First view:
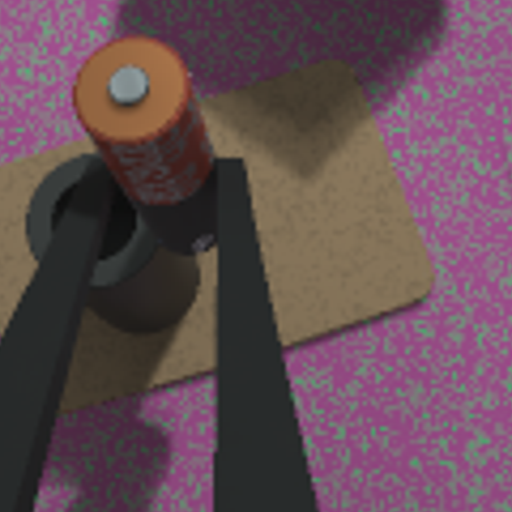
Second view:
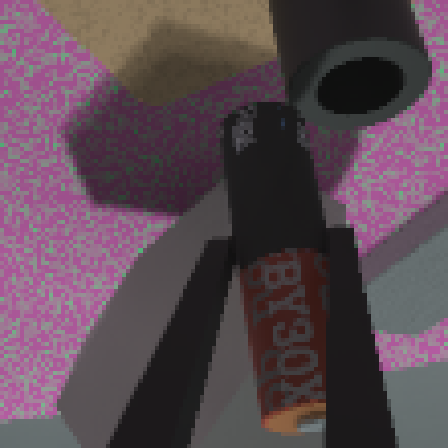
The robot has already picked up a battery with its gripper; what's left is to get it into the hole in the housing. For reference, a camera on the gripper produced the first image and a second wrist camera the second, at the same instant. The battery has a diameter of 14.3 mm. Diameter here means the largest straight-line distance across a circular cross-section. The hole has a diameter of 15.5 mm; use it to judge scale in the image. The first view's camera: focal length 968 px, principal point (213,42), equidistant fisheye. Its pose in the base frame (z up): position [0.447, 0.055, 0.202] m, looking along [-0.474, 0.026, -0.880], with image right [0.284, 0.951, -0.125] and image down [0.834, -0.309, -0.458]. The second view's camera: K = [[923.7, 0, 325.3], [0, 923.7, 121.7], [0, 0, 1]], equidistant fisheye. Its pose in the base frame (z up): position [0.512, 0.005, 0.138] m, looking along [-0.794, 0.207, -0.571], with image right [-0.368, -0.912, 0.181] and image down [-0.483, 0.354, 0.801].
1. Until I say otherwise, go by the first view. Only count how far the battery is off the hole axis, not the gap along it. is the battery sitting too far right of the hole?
yes
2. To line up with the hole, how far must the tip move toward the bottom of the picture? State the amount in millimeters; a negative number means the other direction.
-1.2
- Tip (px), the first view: (189,214)
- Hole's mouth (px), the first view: (93,218)
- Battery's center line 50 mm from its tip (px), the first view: (130,88)
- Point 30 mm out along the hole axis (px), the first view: (45,157)
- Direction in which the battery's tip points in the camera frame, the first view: [0.12, 0.46, 0.88]
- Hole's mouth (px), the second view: (360,87)
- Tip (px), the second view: (261,126)
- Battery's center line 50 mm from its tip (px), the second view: (313,418)
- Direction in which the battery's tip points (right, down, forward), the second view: [-0.18, -0.80, 0.57]
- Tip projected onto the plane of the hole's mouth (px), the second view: (257,104)
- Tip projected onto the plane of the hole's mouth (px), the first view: (193,222)
